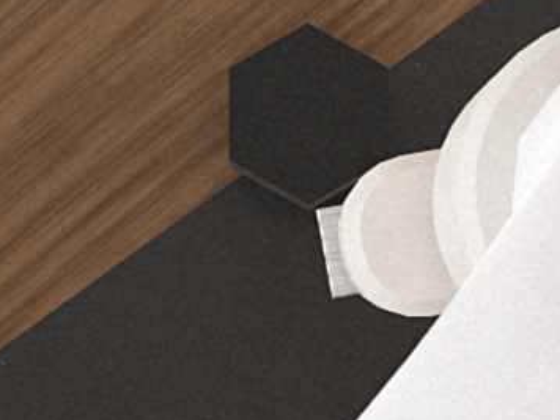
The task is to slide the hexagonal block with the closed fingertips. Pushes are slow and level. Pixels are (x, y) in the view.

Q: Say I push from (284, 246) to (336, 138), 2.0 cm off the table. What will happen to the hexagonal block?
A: It slides, and turns counterclockwise by about 40° (seen from above).
